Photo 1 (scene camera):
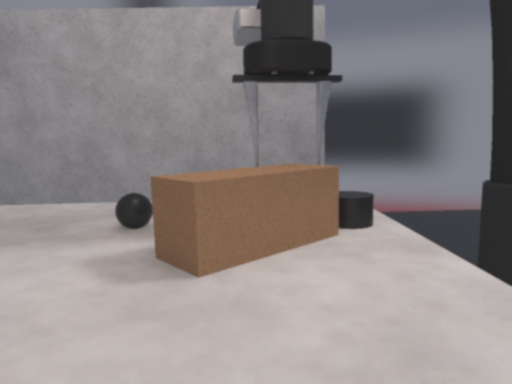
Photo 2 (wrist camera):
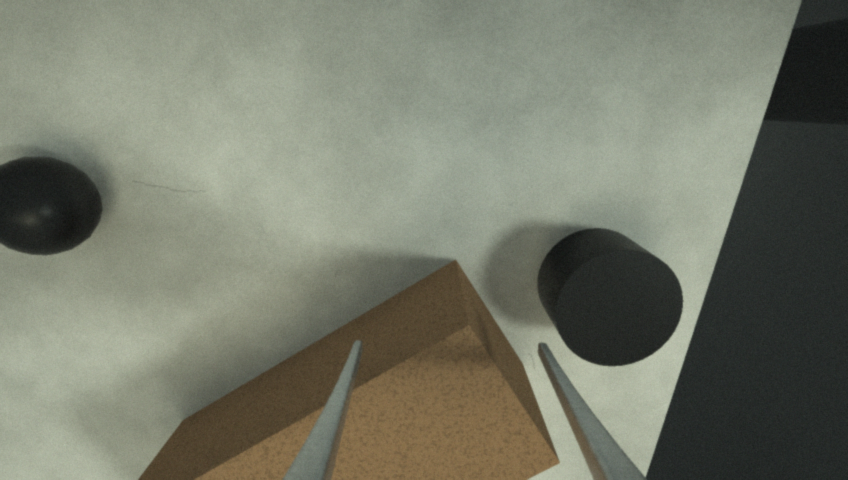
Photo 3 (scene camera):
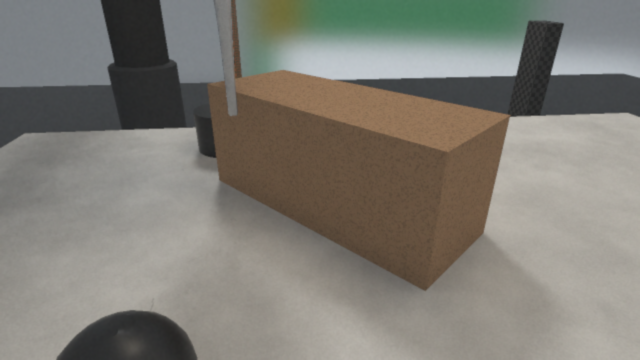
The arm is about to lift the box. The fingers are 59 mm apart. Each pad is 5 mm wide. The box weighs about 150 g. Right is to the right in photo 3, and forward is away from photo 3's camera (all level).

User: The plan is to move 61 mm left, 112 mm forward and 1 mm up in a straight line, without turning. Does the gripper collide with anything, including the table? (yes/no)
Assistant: yes
